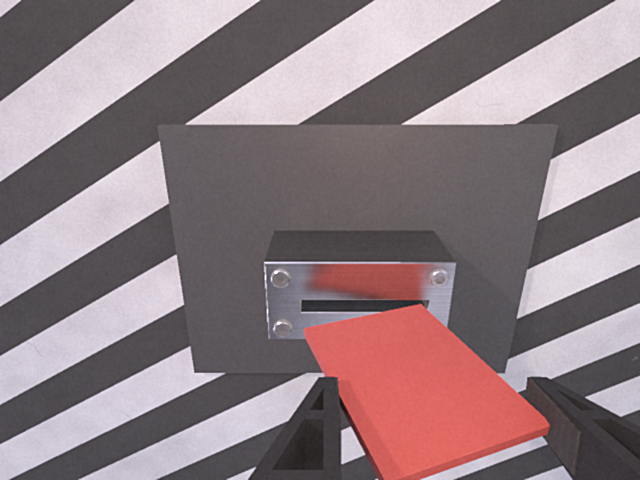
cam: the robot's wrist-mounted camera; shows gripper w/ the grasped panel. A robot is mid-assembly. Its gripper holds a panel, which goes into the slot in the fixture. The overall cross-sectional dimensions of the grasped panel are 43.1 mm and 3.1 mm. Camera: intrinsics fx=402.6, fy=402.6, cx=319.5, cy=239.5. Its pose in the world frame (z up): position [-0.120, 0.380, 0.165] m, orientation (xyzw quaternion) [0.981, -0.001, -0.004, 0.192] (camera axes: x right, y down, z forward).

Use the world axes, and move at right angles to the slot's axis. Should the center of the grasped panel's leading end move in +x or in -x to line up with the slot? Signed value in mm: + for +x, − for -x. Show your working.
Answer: Move right ≈ 0.6 mm, along [0.98, 0.19, 0.00]
Move away from the camera ≈ -0.4 mm, along [0.19, -0.98, 0.00]
x: 0.6 × 0.98 + -0.4 × 0.19 = 0.5 mm
Final answer: +0.5
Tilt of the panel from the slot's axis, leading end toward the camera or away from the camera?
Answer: Toward
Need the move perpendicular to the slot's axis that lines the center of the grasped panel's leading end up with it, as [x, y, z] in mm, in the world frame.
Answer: [0.5, 0.5, 0.0]
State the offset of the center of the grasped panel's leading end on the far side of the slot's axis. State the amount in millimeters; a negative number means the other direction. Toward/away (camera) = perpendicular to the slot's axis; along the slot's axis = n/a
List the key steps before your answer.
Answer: Leading end at [364, 319], slot at [364, 306]
Gap along the axis ≈ 7.3 mm
Pushed straight in, it lands at [362, 307]
Its miss has a component of 1.0 px away from the camera
Scale that way ≈ 2.43 px/mm
Offset = 1.0 / 2.43 = 0.4 mm
Final answer: +0.4
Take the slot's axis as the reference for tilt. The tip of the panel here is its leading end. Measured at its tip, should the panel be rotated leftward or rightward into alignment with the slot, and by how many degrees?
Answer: Rightward, 19°
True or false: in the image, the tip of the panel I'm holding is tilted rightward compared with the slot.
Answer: False
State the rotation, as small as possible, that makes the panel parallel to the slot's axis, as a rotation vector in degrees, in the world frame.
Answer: [-1, -20, 0]
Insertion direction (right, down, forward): [0.01, -0.38, 0.93]
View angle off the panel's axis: 42°
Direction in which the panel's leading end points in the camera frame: [-0.33, -0.36, 0.87]
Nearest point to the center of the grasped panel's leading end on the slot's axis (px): [366, 317]
